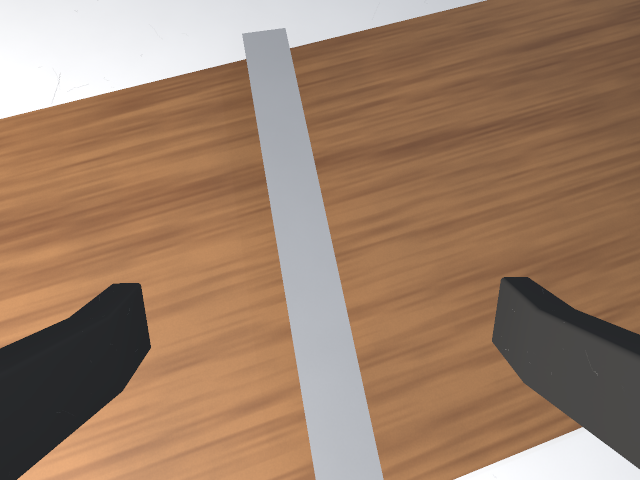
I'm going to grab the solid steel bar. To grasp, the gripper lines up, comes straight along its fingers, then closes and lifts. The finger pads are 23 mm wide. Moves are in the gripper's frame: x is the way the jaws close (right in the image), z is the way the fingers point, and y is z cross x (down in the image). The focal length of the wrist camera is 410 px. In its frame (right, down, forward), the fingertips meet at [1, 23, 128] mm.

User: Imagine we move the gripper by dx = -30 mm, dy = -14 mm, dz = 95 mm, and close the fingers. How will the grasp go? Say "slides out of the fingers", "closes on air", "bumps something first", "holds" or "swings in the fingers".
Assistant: holds

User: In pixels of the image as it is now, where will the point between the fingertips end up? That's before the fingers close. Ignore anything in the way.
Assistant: [259, 201]

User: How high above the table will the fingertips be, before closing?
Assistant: 14 mm
